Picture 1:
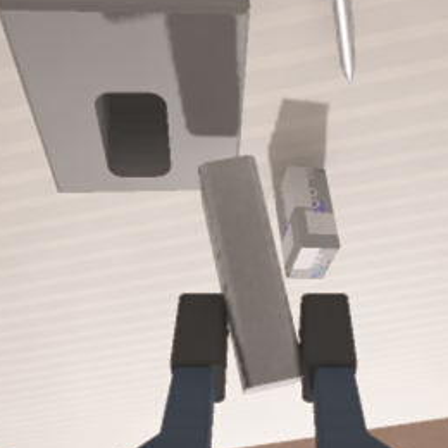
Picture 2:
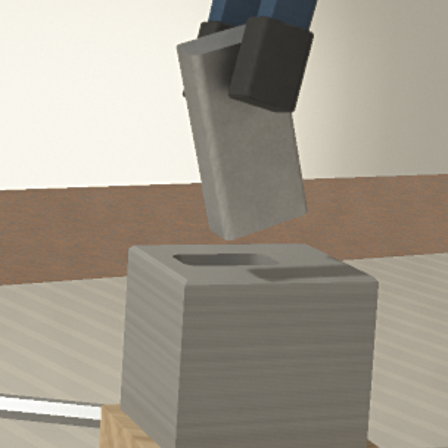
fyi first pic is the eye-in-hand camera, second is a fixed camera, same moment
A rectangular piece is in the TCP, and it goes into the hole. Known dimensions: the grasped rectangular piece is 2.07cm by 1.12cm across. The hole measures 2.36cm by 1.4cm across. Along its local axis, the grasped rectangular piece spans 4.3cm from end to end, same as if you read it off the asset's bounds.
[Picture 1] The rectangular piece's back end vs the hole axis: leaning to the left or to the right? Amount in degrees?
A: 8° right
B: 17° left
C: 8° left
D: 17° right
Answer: A

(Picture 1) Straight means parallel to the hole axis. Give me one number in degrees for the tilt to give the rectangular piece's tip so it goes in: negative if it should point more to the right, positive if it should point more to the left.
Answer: -8°

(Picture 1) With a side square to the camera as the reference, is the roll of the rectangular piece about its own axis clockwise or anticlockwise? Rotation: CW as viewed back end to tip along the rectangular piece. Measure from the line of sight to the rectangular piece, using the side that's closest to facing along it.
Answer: clockwise

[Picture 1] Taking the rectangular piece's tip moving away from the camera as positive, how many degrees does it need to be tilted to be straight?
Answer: 17°

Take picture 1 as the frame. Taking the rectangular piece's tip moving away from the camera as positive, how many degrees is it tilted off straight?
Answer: -17°

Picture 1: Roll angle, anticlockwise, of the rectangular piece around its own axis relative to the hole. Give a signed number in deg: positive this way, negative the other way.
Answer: 4

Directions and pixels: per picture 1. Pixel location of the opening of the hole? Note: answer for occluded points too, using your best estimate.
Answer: x=135, y=138

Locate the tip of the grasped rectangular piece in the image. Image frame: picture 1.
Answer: x=226, y=181

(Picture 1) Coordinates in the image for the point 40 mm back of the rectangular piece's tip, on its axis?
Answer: x=269, y=373

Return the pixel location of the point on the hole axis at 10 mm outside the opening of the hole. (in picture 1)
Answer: x=135, y=174

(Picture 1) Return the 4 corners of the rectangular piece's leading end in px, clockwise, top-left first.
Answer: x=197, y=163, x=256, y=153, x=251, y=197, x=202, y=206

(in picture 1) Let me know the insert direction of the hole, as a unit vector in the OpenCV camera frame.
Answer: [-0.11, -0.89, 0.45]

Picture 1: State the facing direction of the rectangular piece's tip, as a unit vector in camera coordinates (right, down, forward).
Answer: [-0.22, -0.96, 0.15]

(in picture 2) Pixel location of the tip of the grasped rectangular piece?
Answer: x=258, y=219

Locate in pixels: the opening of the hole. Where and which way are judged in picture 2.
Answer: x=226, y=259

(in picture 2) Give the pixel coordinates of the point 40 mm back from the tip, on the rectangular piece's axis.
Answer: x=229, y=49

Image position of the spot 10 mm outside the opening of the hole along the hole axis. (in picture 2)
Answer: x=228, y=217

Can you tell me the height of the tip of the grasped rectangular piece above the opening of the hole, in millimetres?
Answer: 12.6 mm

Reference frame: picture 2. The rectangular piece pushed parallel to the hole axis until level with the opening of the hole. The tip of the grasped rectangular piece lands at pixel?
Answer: x=255, y=275

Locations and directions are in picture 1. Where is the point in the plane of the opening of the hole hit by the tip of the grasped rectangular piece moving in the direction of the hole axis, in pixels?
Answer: x=222, y=136

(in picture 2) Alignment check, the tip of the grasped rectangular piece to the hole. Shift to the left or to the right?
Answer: left

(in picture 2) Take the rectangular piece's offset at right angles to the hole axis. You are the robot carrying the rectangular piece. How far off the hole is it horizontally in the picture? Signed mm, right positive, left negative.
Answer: +6.9 mm
